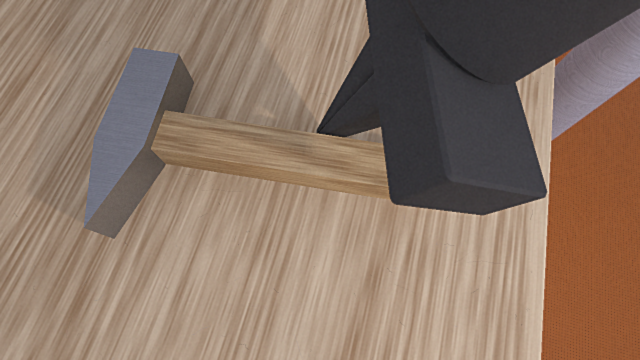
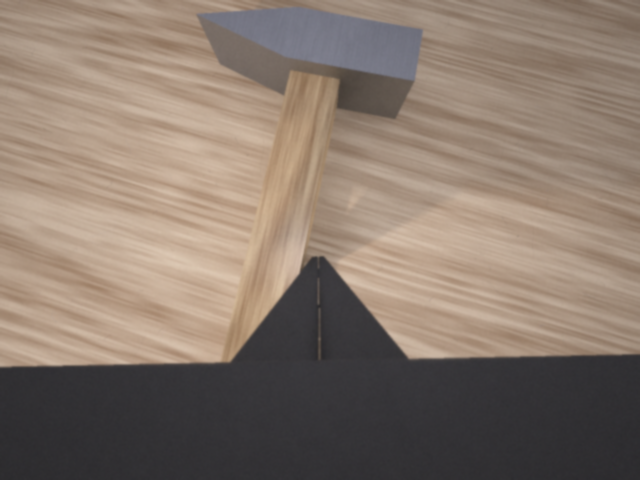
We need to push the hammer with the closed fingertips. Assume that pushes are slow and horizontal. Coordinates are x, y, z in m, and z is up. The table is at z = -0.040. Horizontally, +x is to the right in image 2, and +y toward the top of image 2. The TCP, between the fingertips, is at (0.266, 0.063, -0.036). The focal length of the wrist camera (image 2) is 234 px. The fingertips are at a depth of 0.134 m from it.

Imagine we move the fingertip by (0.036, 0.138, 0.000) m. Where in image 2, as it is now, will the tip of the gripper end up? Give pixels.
(374, 48)

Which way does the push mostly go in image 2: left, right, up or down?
up

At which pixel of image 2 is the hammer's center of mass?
(323, 78)

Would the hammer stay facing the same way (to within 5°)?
No

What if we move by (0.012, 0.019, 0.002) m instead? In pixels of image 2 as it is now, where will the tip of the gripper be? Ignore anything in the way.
(339, 229)

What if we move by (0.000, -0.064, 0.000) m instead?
(318, 382)
